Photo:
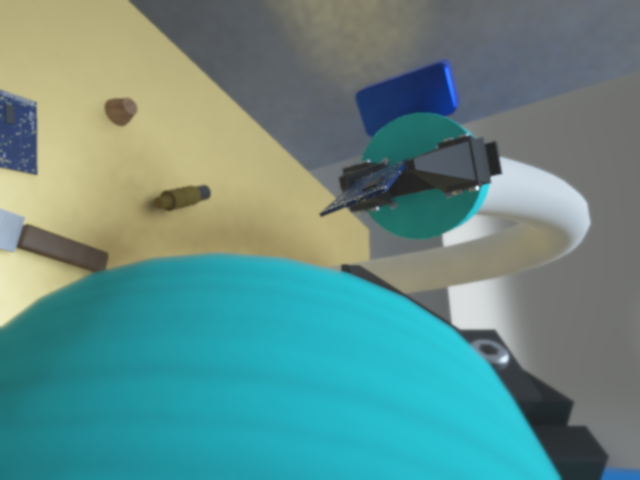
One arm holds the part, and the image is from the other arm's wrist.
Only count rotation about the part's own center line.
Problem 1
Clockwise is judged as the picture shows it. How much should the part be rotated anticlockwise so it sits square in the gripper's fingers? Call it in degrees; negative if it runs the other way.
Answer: -8
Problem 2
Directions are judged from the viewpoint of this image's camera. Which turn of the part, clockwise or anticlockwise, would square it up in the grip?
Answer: clockwise
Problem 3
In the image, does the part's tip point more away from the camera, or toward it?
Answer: toward
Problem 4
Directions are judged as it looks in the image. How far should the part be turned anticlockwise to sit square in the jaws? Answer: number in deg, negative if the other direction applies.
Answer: -8
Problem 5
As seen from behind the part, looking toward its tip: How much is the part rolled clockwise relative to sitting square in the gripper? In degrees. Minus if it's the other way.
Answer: 8
